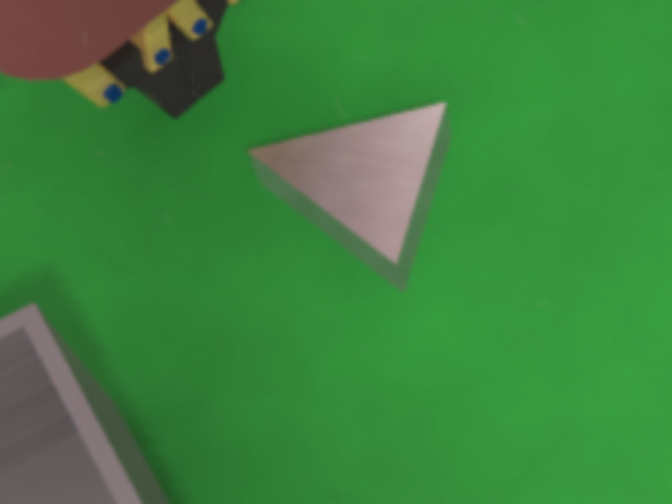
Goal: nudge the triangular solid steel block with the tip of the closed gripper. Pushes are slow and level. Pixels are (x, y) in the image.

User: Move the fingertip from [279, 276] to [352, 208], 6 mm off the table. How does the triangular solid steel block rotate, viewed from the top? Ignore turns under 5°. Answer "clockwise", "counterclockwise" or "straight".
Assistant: straight
